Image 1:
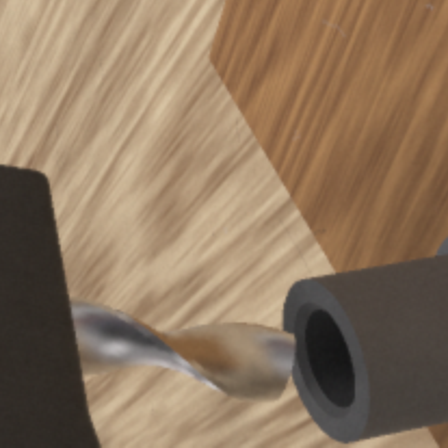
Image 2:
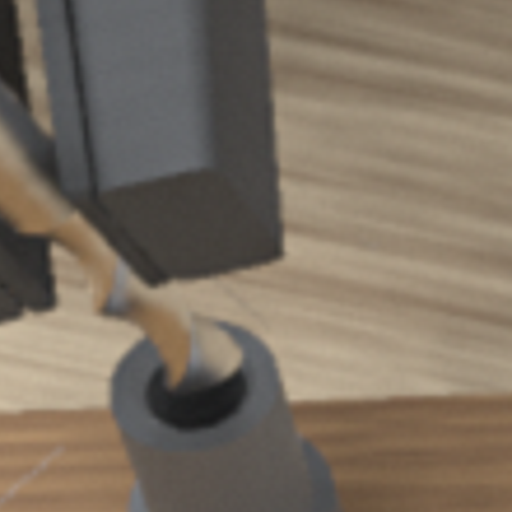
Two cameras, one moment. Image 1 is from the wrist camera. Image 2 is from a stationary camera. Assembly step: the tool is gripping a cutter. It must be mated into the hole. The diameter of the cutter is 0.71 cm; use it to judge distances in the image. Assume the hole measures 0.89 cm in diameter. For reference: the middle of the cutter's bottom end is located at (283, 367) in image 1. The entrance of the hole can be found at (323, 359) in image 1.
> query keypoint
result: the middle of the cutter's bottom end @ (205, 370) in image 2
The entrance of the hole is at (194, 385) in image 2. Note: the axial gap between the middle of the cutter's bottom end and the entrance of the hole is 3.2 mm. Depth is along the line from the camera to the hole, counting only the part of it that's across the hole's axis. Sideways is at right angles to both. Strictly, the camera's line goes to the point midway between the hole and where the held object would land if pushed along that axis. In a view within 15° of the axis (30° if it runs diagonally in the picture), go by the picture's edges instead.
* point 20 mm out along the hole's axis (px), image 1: (124, 397)
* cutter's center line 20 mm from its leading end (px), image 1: (79, 337)
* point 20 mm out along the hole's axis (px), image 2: (147, 243)
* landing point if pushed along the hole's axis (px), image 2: (212, 391)
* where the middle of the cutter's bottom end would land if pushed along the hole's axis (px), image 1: (314, 361)
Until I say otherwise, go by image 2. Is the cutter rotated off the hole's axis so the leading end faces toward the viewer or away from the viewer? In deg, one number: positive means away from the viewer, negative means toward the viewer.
12
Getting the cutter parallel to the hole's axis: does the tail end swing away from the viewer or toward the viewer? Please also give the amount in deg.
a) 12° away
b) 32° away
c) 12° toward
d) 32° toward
a
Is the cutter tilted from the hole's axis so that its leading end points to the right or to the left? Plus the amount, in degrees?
right, 12°
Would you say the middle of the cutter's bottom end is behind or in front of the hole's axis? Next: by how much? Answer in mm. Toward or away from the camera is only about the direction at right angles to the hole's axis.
in front, 1.3 mm
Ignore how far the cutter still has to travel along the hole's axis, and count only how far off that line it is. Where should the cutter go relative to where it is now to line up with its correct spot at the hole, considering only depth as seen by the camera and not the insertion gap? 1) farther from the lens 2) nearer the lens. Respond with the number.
1
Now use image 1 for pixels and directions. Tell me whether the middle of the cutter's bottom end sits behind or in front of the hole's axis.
behind
